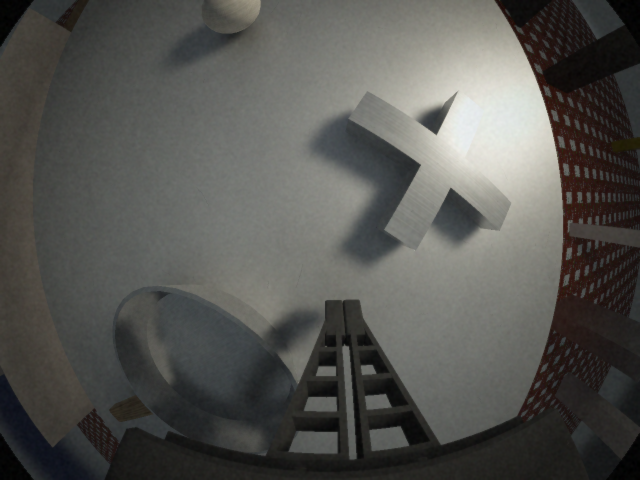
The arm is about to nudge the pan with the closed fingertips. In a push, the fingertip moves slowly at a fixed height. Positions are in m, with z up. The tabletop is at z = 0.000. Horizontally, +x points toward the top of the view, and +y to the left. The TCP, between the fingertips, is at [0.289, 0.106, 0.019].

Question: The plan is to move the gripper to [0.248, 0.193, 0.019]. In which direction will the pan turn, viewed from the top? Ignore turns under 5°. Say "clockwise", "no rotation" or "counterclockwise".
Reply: counterclockwise

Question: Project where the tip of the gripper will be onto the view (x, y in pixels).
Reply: [217, 350]
